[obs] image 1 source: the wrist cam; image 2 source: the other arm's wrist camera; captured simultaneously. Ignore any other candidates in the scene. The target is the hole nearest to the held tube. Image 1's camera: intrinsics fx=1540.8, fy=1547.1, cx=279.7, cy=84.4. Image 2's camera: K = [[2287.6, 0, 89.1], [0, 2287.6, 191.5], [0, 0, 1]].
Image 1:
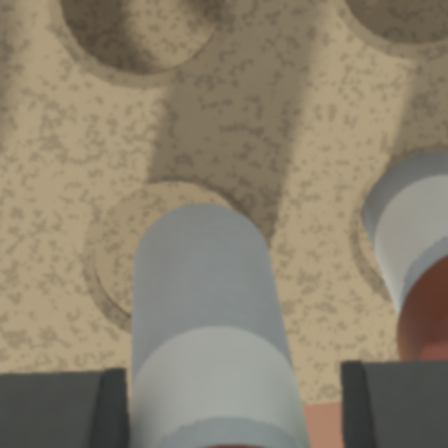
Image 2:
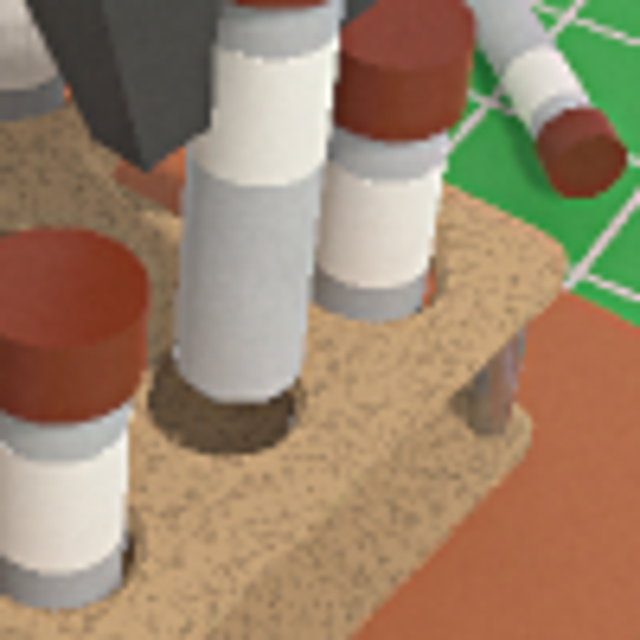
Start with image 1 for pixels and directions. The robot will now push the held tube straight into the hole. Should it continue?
No. Move the held tube 2.8 mm to the left. Then slide it straight in.
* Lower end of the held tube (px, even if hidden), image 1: x=201, y=264
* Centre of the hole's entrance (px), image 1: x=172, y=260
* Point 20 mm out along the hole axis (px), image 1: x=177, y=347
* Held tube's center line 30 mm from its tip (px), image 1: x=215, y=409
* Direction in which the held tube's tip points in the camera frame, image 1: [-0.09, -0.26, 0.96]
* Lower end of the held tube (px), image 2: x=237, y=362
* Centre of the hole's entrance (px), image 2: x=221, y=394
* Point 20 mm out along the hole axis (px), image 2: x=232, y=249
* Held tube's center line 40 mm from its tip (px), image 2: x=264, y=50
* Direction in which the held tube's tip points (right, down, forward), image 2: [-0.02, 0.77, 0.64]
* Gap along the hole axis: 2.5 mm
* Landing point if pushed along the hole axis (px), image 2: x=235, y=379
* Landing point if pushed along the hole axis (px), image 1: x=200, y=255
